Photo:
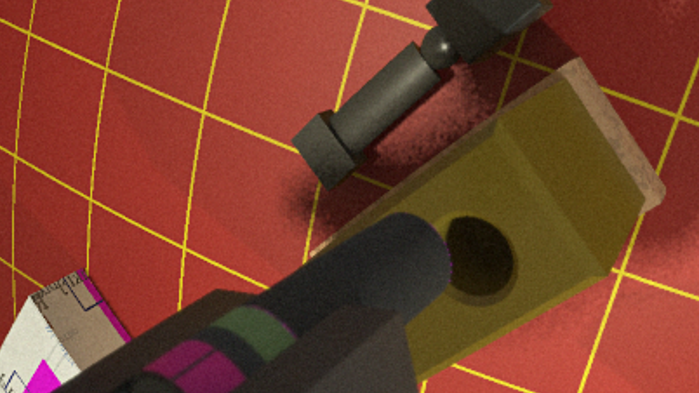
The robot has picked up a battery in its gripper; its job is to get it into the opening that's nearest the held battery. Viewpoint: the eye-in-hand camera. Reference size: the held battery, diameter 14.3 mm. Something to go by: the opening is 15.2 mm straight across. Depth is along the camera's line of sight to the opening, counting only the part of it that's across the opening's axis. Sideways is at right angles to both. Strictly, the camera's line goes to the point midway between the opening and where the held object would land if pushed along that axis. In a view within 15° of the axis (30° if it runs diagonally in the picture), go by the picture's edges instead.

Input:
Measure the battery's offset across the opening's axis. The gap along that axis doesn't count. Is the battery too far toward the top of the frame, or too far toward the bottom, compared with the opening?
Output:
Too far toward the top
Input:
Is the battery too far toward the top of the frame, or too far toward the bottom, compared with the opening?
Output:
Too far toward the top
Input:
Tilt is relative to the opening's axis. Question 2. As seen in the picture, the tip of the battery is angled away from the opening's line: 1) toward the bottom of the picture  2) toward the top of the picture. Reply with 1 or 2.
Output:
1
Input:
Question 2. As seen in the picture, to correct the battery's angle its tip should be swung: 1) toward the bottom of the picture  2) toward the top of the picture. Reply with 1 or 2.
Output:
2
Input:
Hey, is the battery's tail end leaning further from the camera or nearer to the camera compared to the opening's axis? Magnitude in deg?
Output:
further, 3°
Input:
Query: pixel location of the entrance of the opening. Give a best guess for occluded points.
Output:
[470, 260]
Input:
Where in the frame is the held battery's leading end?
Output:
[410, 257]
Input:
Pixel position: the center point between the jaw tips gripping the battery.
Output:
[316, 344]
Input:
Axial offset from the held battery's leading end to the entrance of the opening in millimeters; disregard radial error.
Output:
18 mm
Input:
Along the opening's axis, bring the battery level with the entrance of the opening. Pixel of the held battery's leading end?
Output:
[456, 217]
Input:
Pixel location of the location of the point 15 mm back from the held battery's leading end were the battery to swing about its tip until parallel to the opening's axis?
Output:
[363, 300]
